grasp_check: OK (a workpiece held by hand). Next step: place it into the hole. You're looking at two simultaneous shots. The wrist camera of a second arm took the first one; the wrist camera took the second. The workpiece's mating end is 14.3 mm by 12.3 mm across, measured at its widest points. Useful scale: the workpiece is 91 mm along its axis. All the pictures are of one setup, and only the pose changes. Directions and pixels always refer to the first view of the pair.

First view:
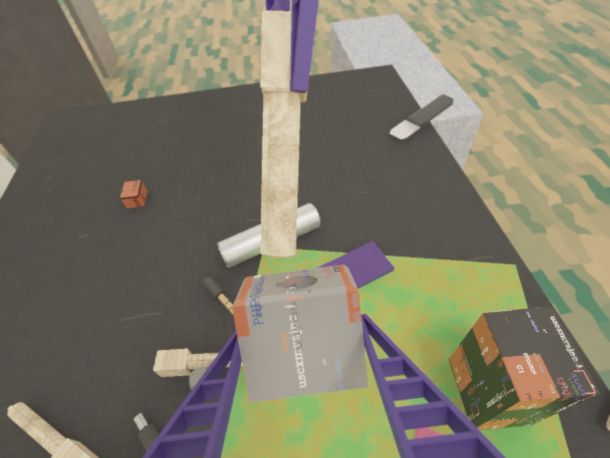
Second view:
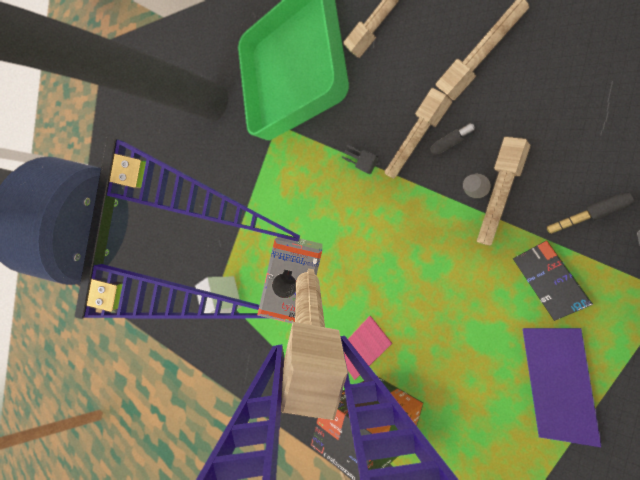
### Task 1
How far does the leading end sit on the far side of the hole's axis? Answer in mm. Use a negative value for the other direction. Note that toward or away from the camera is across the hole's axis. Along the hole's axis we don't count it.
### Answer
13
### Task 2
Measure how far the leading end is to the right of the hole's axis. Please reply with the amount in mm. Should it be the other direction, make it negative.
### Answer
-6
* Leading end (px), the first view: (280, 255)
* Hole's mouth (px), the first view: (299, 282)

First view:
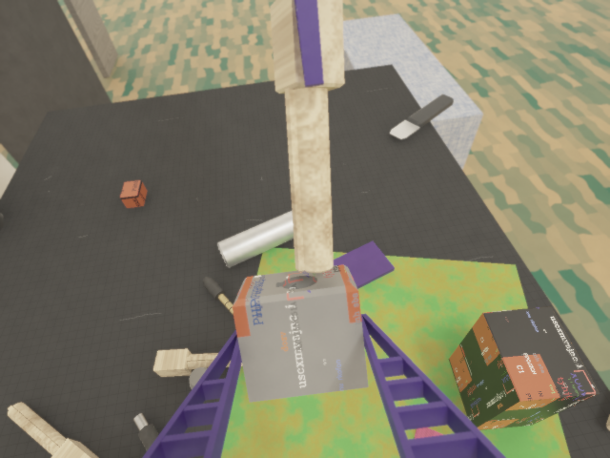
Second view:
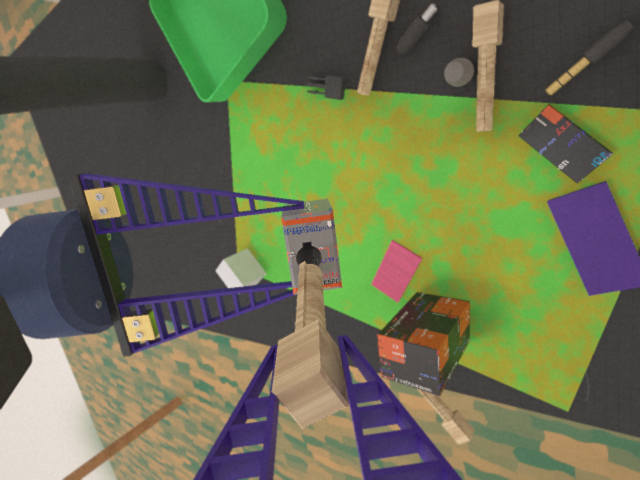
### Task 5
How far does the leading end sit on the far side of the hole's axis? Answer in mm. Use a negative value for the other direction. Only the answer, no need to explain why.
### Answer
0
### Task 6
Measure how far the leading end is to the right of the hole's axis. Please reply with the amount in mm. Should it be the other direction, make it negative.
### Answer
7
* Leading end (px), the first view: (317, 267)
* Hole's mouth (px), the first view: (299, 282)
